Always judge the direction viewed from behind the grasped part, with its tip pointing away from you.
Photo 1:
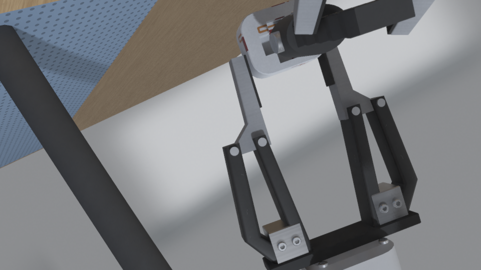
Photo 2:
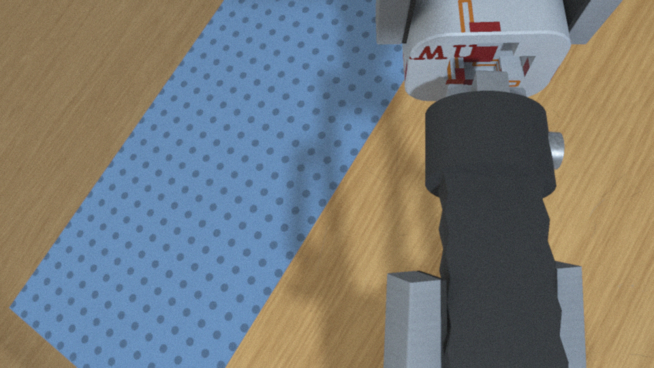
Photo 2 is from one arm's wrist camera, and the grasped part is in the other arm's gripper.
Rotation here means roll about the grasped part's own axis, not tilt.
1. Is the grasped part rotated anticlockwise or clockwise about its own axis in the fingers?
Anticlockwise
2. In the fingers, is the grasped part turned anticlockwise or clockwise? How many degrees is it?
18.5 degrees anticlockwise
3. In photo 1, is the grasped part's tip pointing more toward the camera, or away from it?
Away
